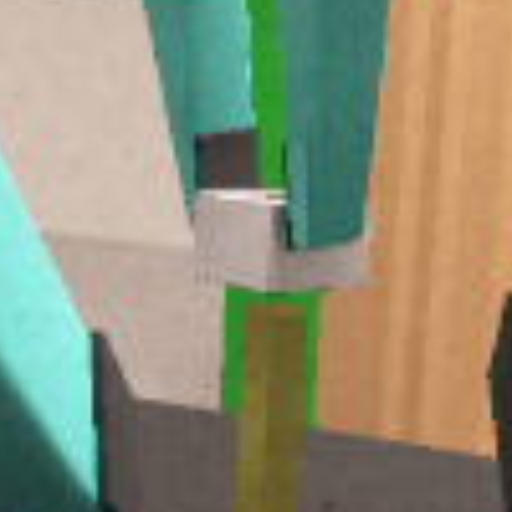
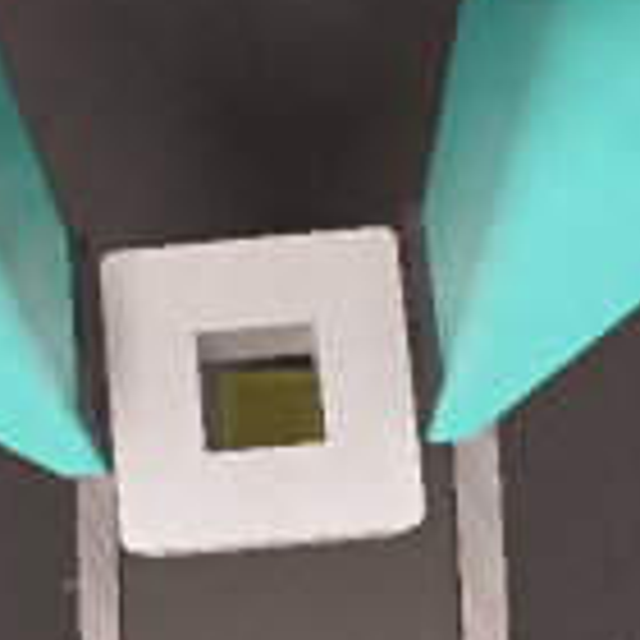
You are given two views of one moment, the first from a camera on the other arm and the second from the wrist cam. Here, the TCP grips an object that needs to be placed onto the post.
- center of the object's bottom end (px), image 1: (279, 282)
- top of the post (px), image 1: (276, 304)
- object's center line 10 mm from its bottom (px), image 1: (281, 238)
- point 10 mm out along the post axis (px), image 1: (278, 260)
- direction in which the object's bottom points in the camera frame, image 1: [-0.05, 0.97, 0.22]
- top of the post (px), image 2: (267, 416)
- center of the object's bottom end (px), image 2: (262, 411)
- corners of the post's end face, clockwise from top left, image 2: (234, 385), (299, 382), (301, 447), (236, 450)
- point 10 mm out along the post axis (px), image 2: (263, 402)
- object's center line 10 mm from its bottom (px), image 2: (261, 399)
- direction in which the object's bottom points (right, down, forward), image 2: [0.03, 0.15, 0.99]
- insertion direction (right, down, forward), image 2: [0.06, 0.18, 0.98]
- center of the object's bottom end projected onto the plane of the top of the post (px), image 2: (264, 418)
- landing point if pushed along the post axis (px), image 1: (278, 304)
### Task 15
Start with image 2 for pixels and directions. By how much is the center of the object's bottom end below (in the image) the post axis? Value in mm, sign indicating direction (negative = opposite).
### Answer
0.2
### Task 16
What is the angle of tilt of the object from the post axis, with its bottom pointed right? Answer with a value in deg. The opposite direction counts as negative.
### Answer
-2.1
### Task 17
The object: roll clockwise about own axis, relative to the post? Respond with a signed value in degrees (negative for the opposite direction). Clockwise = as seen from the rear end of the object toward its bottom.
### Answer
-2.9
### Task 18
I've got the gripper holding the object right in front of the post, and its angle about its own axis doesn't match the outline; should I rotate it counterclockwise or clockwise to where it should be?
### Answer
Rotate it 2.9° clockwise.
